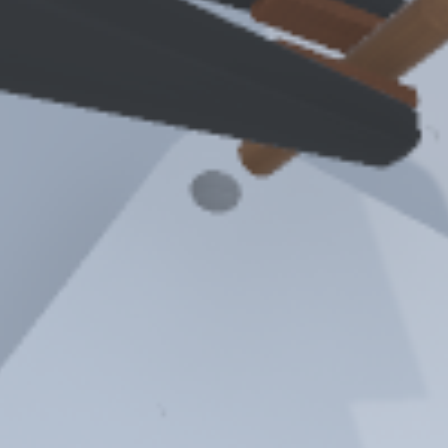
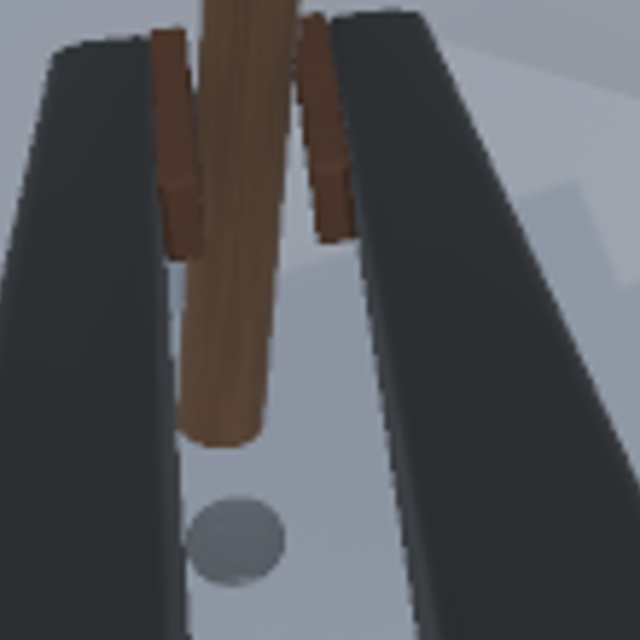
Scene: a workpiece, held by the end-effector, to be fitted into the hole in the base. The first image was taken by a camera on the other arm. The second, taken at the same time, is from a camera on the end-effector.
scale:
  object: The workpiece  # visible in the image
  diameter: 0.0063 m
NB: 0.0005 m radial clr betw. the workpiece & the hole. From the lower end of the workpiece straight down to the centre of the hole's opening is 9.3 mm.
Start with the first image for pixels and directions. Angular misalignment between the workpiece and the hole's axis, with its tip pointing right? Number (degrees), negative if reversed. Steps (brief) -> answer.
Tip at [258, 155]
30 mm back along its center line: [383, 57]
If it were straight, that would be at [300, 8]
The difference has a component of 92.7 px right
At about 8.63 px/mm, that's 92.7 / 8.63 = 10.7 mm
Its top leans asin(10.7 / 30) = 21° that way, so its tip points left
Answer: -21
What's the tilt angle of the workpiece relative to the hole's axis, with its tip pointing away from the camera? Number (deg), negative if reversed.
5
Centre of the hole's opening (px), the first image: [215, 191]
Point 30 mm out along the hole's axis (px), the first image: [249, 56]
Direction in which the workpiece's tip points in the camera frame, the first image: [-0.35, 0.37, 0.86]
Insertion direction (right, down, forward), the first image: [-0.03, 0.57, 0.82]
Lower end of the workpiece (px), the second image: [219, 420]
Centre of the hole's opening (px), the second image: [235, 541]
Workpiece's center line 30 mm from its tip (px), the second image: [247, 55]
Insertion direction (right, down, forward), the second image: [0.00, 0.62, 0.79]
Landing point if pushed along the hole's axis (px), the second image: [229, 485]
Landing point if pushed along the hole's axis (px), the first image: [247, 193]
